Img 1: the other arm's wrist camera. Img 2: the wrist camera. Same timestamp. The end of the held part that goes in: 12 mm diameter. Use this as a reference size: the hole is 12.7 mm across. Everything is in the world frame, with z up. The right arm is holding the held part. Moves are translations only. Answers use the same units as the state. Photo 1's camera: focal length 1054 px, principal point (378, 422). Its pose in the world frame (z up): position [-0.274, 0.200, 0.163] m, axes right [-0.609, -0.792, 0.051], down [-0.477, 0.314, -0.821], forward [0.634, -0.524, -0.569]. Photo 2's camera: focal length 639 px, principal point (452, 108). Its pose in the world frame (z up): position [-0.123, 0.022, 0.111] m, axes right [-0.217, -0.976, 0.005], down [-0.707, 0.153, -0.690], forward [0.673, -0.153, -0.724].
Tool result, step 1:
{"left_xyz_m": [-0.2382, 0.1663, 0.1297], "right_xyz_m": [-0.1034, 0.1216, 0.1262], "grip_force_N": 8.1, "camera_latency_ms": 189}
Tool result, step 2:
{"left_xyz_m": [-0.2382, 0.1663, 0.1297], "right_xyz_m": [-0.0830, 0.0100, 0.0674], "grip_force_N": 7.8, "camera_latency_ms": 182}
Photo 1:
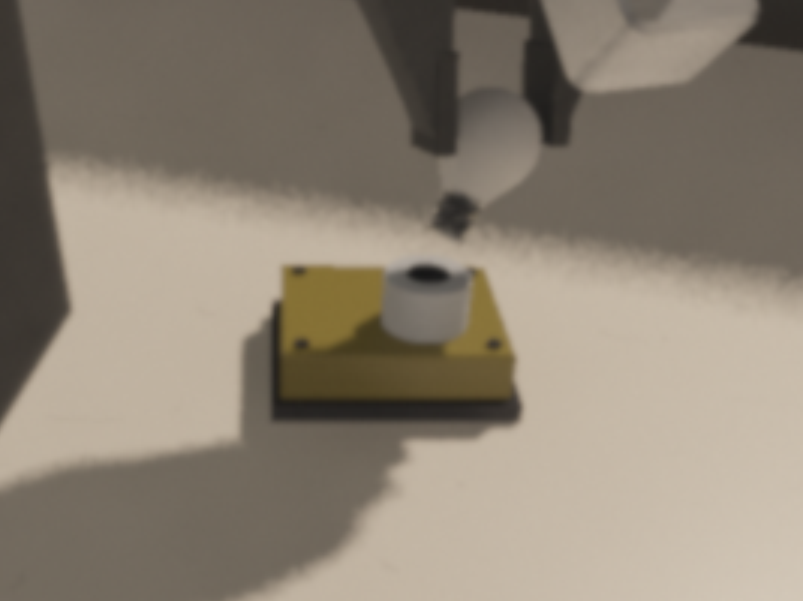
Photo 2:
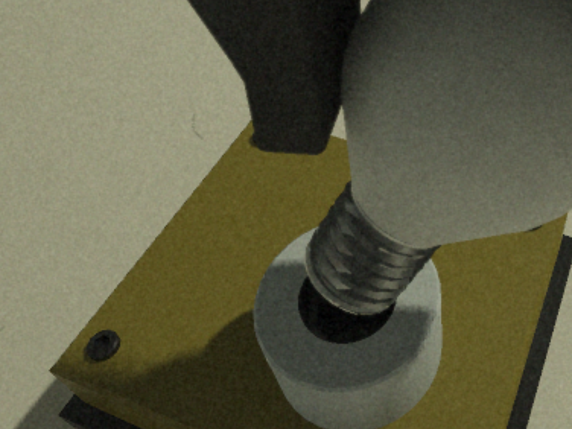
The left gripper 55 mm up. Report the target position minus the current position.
[0.0000, 0.0000, 0.0550]
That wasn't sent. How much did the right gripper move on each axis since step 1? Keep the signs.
[0.0204, -0.1116, -0.0588]
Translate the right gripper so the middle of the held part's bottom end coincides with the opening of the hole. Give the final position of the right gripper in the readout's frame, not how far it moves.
[-0.0794, 0.0113, 0.0556]
